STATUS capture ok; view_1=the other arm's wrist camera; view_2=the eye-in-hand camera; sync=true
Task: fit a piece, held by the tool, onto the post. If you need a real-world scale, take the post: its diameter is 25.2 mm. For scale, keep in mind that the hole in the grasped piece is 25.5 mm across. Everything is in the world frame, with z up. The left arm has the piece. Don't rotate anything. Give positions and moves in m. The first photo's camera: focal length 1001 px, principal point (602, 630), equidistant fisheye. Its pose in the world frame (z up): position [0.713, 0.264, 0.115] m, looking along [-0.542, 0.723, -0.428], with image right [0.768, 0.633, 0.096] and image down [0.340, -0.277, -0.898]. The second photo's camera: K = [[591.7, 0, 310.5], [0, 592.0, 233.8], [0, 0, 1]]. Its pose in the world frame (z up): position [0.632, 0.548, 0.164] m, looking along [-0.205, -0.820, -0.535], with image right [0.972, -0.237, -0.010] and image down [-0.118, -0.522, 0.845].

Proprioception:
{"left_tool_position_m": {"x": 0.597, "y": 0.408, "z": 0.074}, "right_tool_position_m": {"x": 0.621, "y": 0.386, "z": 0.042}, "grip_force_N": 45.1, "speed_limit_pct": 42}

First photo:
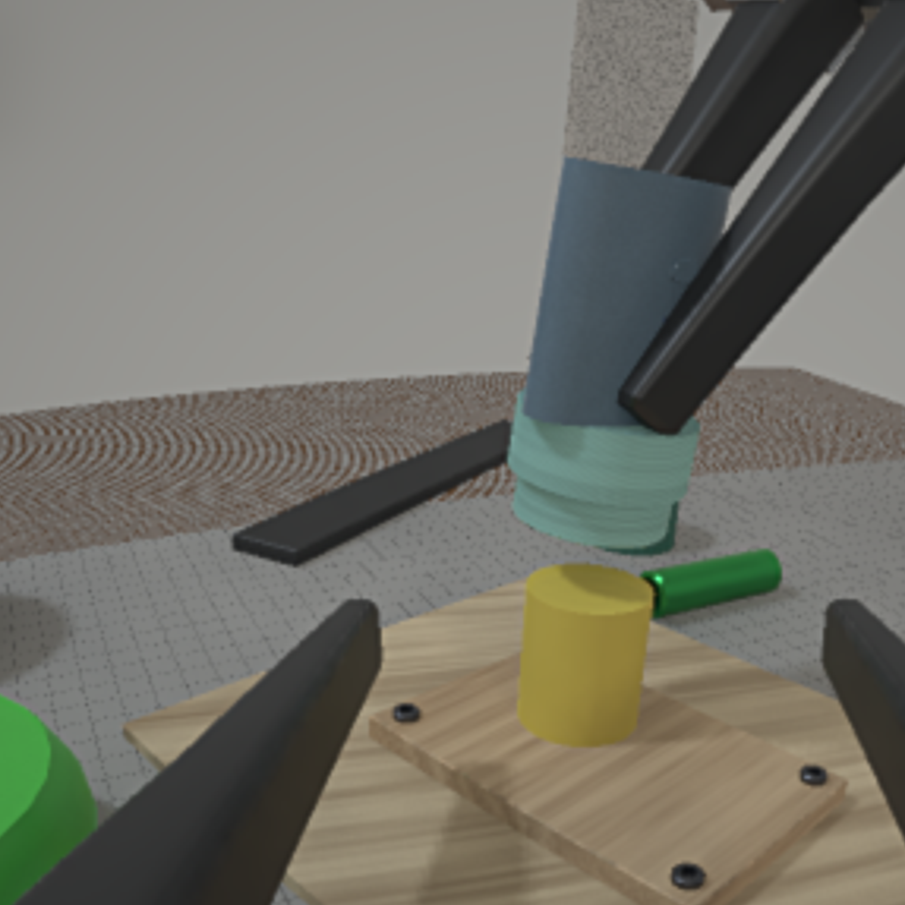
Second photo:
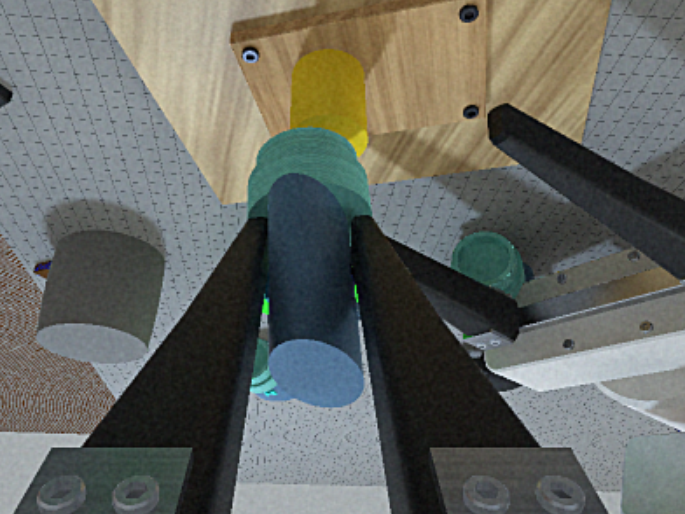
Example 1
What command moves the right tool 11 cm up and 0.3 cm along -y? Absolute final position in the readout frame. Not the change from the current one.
{"x": 0.621, "y": 0.383, "z": 0.152}
